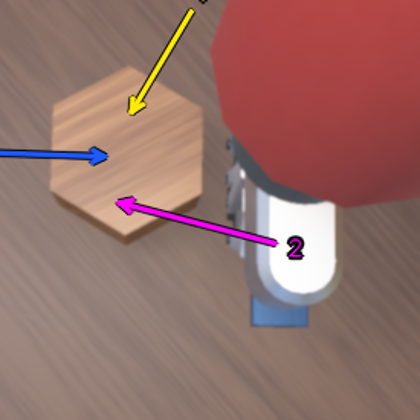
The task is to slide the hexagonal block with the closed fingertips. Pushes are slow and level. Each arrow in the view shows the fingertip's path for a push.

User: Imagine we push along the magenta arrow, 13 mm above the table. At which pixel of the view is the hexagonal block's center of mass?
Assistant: (127, 158)

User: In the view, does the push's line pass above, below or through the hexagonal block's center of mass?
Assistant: Below it

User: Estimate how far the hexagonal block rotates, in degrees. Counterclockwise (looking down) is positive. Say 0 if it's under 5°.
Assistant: -17
